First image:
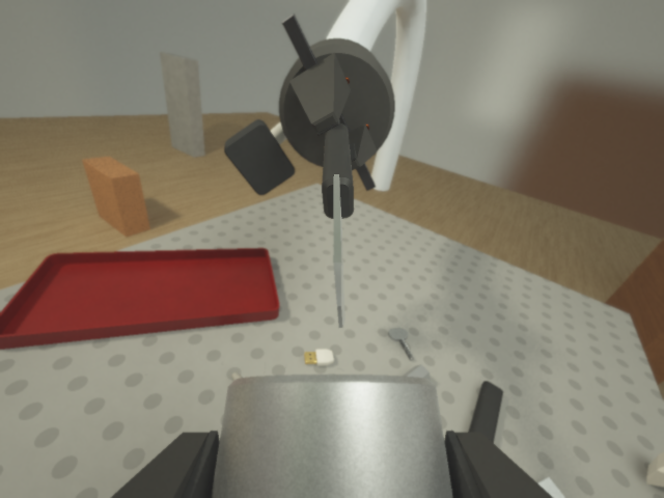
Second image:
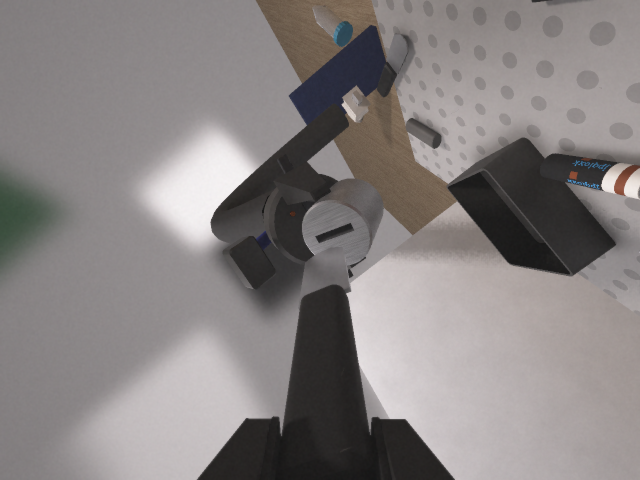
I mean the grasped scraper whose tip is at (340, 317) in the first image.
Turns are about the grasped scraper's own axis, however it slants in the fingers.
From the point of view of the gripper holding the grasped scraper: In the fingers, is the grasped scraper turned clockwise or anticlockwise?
Anticlockwise
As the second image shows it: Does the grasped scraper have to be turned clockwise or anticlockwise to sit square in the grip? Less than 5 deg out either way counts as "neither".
Clockwise
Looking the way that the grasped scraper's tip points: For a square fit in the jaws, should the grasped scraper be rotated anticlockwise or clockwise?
Clockwise
